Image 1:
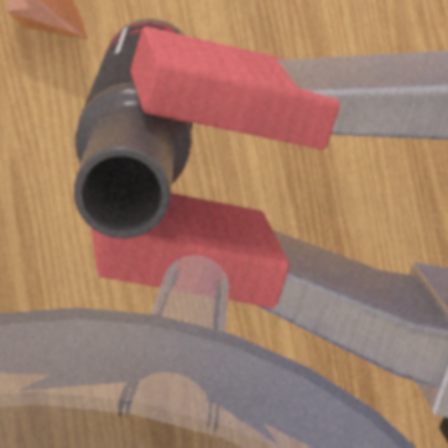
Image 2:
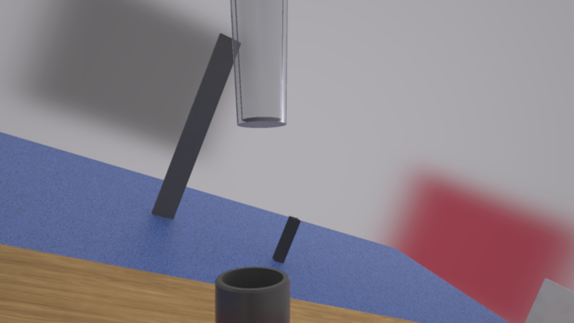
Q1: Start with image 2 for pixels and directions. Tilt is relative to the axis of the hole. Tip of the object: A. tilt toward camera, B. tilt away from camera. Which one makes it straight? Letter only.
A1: B
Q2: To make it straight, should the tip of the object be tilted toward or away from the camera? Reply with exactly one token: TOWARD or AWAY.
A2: AWAY
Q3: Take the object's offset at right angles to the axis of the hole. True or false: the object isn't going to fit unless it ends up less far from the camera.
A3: False
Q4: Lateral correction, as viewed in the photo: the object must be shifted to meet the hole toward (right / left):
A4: Left
